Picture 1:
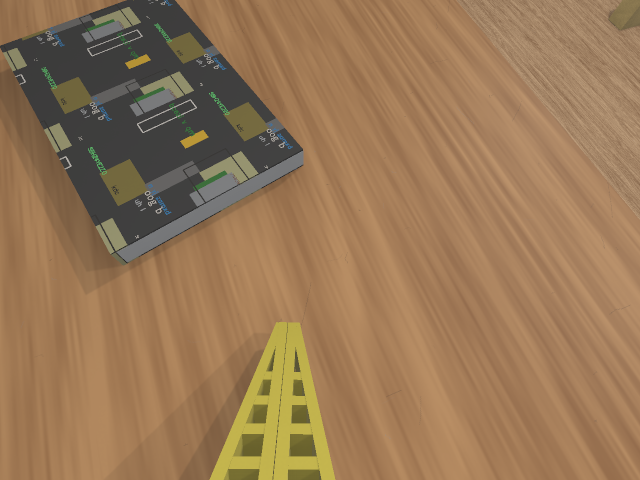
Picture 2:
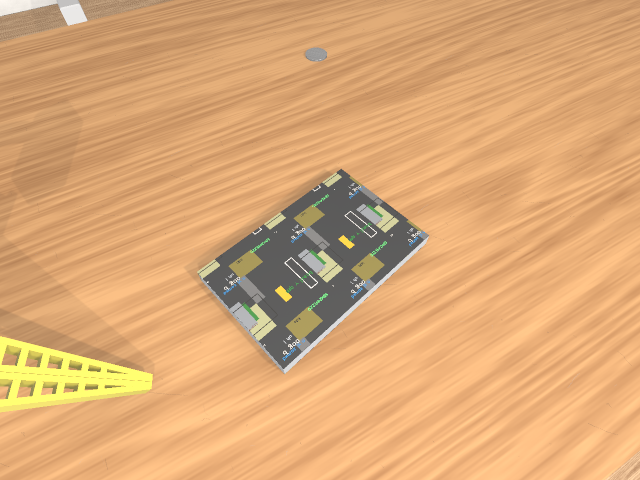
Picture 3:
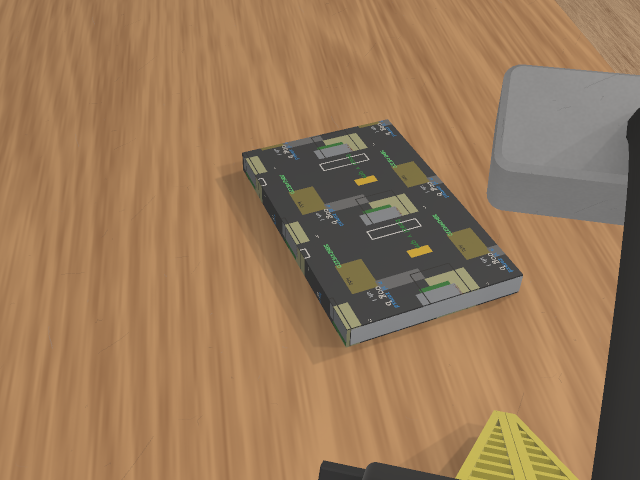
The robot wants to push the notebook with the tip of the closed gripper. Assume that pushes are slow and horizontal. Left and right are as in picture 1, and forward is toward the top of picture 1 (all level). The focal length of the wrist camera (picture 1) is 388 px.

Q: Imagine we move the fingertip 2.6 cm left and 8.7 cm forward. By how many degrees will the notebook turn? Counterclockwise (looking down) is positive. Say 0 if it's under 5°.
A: 9

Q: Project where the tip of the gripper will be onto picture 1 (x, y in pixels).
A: [241, 149]

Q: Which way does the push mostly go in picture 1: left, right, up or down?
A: up

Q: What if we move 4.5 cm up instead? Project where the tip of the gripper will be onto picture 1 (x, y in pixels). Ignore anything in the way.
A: [281, 296]
